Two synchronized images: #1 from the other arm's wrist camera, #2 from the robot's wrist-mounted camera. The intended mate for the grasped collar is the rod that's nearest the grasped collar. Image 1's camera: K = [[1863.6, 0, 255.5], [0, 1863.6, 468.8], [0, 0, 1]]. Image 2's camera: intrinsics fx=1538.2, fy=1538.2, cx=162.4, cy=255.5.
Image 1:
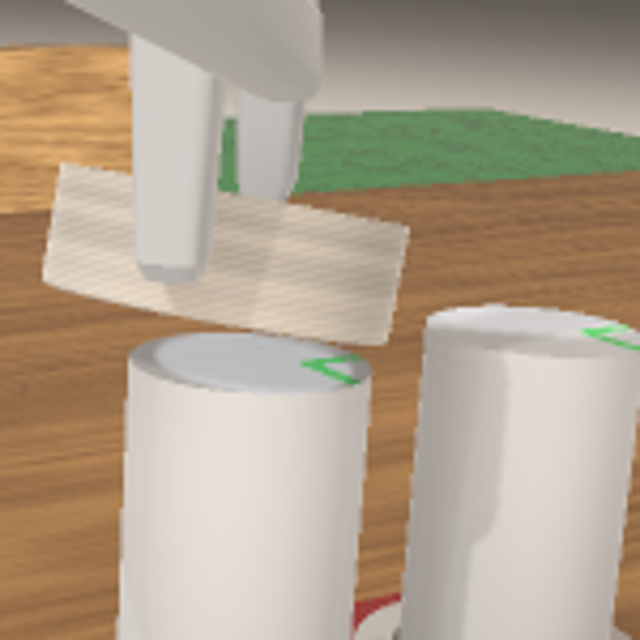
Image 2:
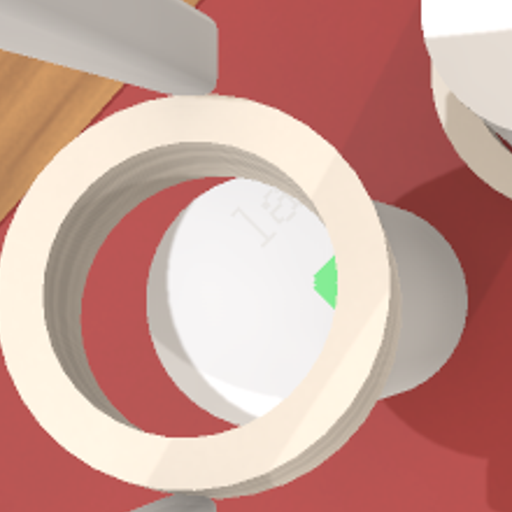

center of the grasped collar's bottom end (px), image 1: (214, 312)
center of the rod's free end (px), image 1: (250, 361)
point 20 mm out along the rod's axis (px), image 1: (262, 160)
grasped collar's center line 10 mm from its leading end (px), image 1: (233, 211)
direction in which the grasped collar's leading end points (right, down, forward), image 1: [-0.18, 0.97, 0.14]
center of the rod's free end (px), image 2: (266, 301)
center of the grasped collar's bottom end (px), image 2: (214, 310)
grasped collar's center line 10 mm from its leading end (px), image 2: (190, 290)
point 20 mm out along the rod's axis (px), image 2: (203, 301)
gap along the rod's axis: 5 mm
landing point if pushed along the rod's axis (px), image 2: (229, 310)
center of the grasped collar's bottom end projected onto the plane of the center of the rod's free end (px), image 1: (212, 359)
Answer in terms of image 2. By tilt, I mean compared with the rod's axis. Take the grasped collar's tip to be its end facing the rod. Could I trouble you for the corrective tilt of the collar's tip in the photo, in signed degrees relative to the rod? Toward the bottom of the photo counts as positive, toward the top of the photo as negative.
-11°
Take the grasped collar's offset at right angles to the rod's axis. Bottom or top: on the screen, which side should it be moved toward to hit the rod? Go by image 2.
top
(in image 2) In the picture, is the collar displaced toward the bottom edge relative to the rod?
Yes
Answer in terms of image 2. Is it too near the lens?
No
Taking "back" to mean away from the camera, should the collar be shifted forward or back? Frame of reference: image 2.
forward
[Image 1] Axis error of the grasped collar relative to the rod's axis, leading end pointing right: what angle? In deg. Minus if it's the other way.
-7
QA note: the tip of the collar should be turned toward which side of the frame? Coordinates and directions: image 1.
Right
